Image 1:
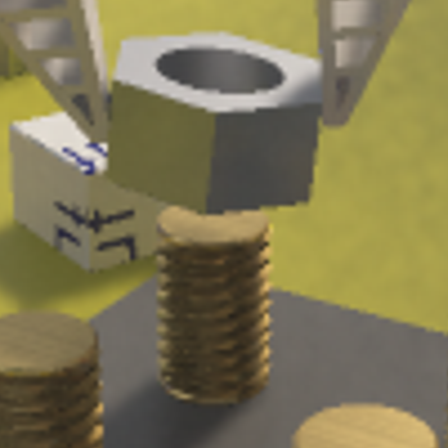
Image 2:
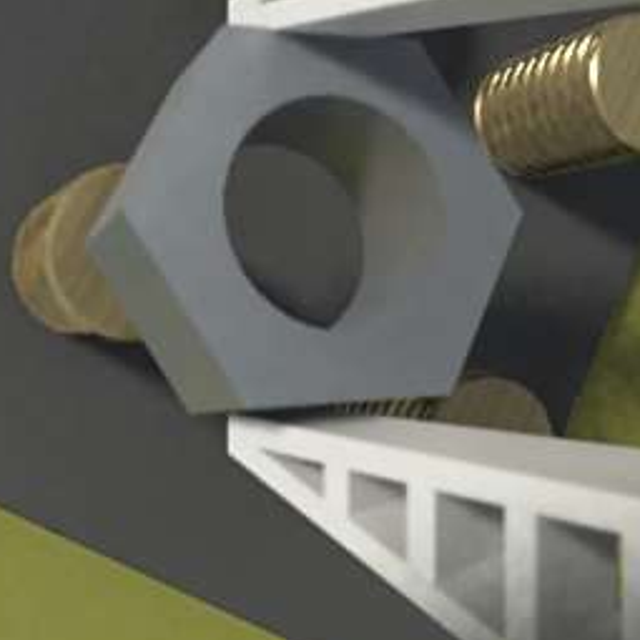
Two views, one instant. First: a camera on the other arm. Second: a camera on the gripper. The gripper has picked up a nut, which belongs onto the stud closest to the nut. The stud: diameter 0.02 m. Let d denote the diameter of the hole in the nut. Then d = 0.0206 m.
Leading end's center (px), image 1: (208, 169)
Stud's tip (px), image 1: (212, 219)
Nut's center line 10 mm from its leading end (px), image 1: (215, 111)
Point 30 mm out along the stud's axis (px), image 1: (211, 49)
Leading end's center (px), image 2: (270, 244)
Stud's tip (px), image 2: (137, 250)
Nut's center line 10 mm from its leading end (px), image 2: (308, 226)
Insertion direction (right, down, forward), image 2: [-0.39, 0.08, 0.92]
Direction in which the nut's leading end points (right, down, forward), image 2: [-0.39, 0.19, 0.90]
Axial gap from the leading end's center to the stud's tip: 13 mm
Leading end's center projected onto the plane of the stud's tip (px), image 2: (229, 252)
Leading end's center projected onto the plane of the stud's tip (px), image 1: (209, 245)
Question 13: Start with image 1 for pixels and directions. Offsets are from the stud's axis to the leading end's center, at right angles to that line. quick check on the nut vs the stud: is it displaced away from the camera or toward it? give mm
toward the camera, 10 mm
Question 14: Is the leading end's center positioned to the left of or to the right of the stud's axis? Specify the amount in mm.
1 mm left
